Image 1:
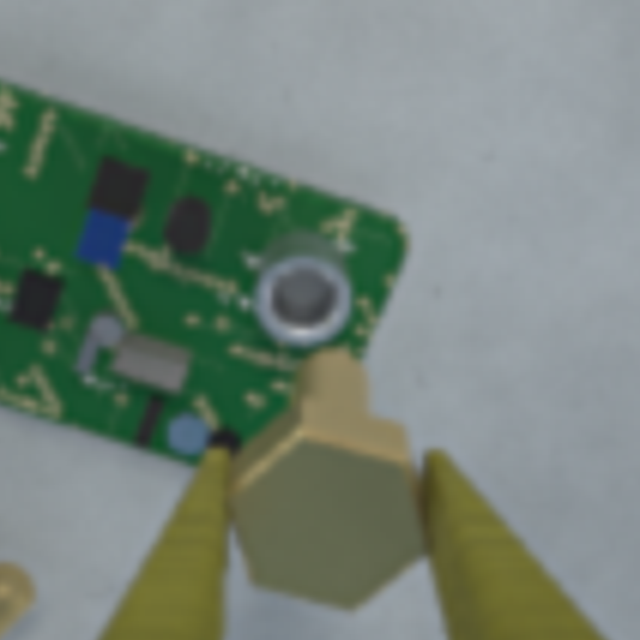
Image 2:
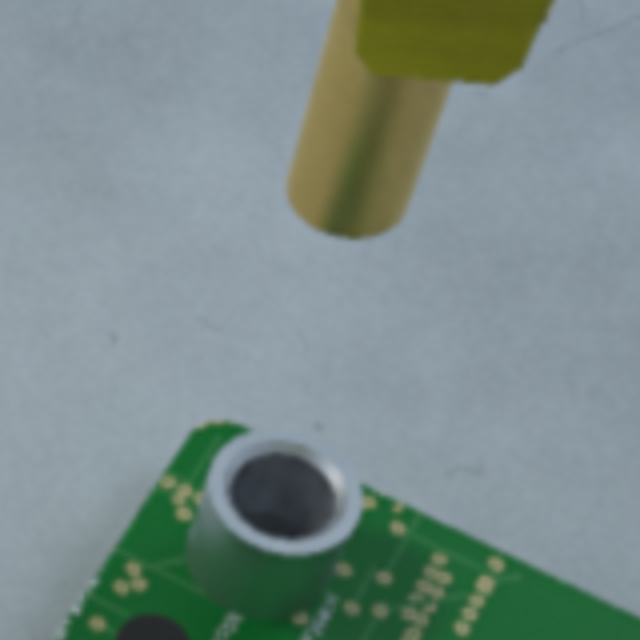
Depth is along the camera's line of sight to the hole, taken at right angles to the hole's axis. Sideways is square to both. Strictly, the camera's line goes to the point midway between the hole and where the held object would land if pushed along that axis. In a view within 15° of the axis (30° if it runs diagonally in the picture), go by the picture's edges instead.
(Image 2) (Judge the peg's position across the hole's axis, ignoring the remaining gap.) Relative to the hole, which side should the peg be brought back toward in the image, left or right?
Right
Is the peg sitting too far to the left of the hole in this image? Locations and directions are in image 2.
Yes
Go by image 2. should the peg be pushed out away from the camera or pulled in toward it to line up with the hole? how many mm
pulled in toward the camera, 2 mm
